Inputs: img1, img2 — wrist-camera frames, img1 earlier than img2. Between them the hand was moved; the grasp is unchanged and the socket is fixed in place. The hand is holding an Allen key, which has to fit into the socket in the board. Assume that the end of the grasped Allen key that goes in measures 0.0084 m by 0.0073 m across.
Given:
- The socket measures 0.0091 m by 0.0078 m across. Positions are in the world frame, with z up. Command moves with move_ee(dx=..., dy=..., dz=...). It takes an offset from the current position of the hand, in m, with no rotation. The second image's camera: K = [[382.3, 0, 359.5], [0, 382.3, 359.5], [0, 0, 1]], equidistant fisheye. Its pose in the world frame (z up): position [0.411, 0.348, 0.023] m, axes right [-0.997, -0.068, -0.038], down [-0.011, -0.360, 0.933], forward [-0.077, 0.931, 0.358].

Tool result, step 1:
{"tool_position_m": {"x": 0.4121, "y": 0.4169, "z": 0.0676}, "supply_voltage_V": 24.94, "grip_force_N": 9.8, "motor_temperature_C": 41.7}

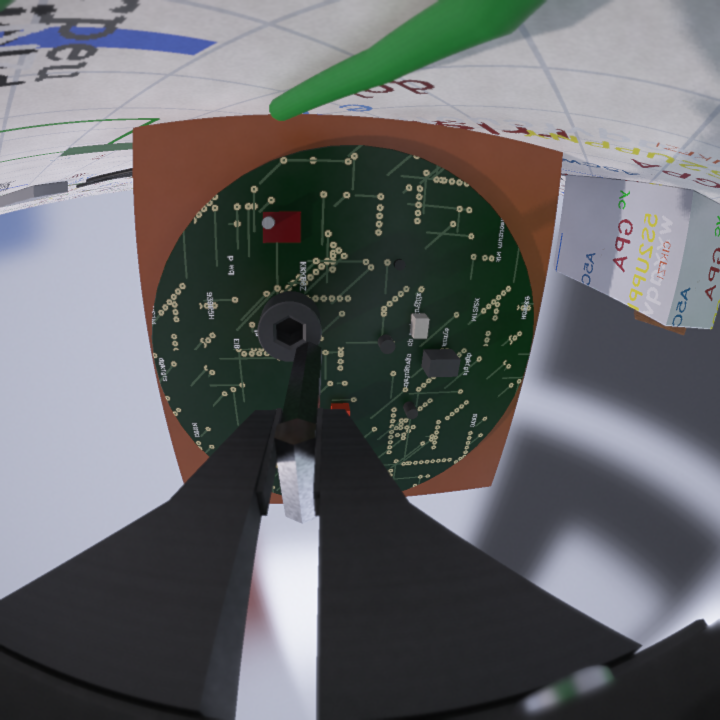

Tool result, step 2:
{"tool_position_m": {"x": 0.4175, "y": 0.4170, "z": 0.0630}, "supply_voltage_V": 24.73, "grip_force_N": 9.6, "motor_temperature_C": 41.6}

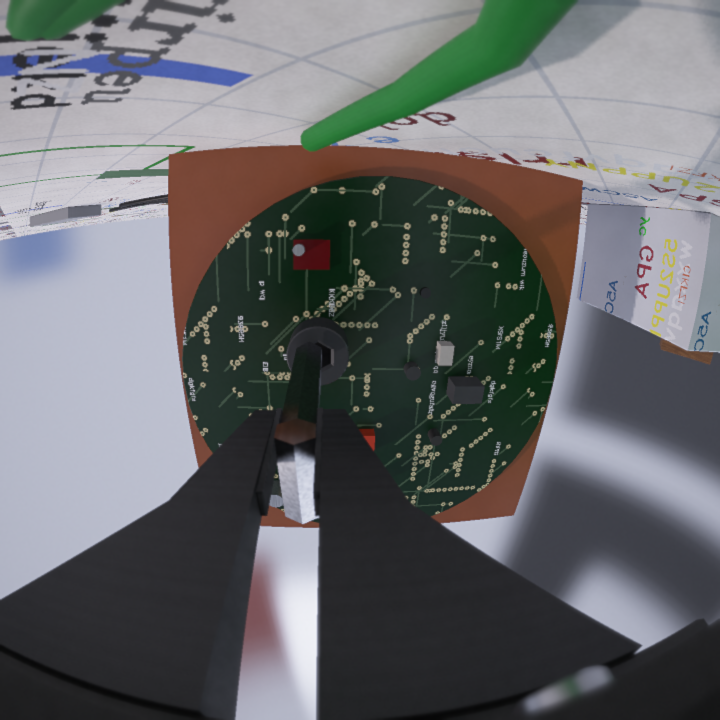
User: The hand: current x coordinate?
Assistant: 0.4175 m

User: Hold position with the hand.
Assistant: move_ee(dx=0.0000, dy=0.0000, dz=0.0000)

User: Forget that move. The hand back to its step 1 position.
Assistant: move_ee(dx=-0.0054, dy=-0.0001, dz=0.0046)
